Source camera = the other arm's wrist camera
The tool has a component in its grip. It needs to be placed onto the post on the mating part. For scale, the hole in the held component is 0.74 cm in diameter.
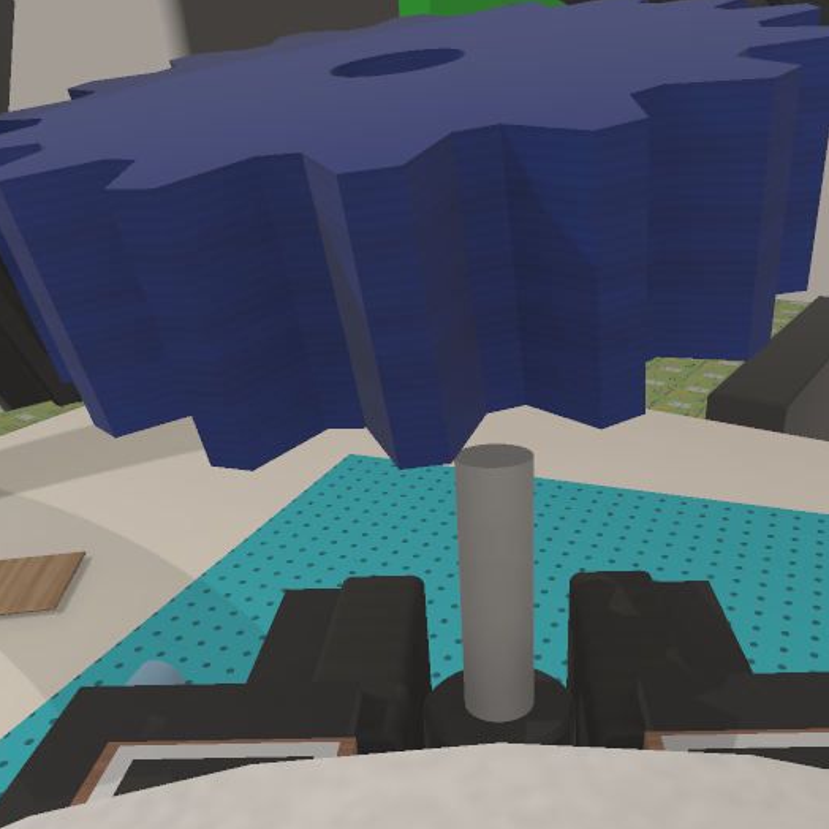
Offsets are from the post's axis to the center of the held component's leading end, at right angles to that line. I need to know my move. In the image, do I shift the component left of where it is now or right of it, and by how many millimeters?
Right of it, 4 mm

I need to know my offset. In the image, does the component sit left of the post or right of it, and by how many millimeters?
Left of it, 4 mm

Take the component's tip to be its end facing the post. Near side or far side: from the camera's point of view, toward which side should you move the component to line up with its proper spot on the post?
Far side

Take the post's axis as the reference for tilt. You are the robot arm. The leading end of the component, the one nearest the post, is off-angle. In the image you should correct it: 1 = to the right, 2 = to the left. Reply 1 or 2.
2

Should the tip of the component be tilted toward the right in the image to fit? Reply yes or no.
no

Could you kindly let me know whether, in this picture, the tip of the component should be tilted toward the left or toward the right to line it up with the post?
The tip should be tilted toward the left.

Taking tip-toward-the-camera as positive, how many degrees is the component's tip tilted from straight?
-14 degrees

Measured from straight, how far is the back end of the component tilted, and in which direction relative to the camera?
14°, toward the camera
